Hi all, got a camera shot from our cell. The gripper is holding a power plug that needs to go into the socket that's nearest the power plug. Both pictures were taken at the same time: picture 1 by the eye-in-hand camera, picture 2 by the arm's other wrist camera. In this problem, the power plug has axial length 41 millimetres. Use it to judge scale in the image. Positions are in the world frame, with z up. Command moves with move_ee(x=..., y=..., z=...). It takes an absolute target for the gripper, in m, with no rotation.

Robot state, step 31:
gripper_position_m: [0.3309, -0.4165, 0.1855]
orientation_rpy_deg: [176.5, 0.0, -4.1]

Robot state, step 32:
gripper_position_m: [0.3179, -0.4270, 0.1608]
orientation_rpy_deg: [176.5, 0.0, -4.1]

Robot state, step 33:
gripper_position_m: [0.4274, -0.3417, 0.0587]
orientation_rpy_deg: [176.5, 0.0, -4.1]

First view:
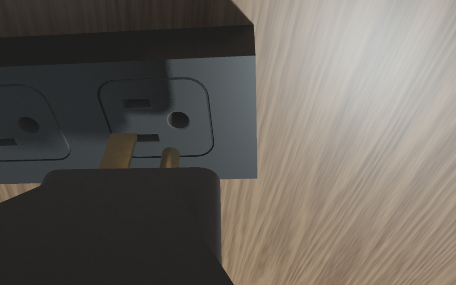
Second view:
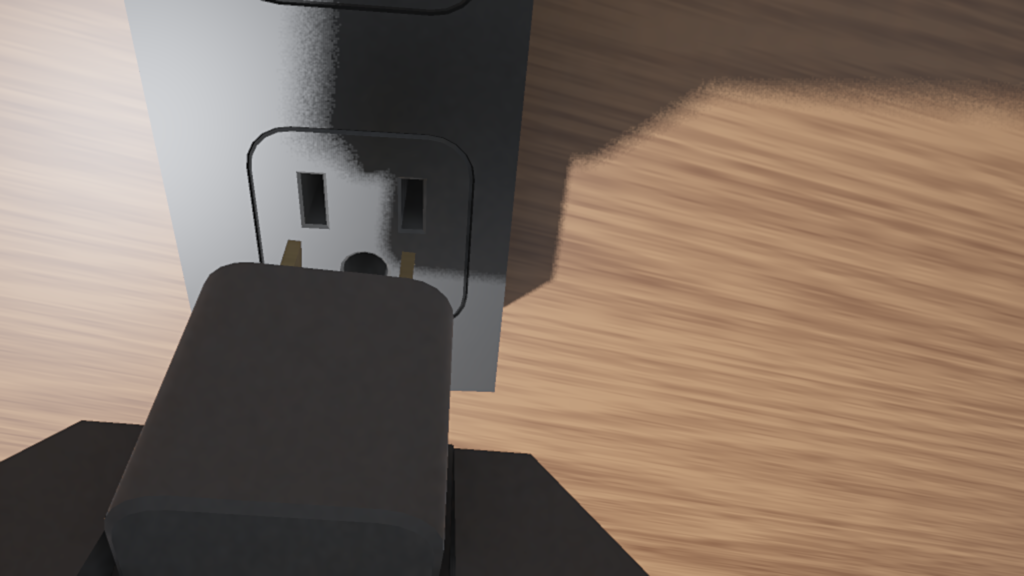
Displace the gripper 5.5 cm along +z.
move_ee(x=0.4274, y=-0.3417, z=0.1137)

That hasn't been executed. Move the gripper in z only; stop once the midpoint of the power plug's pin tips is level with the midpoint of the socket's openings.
move_ee(x=0.4274, y=-0.3417, z=0.0451)
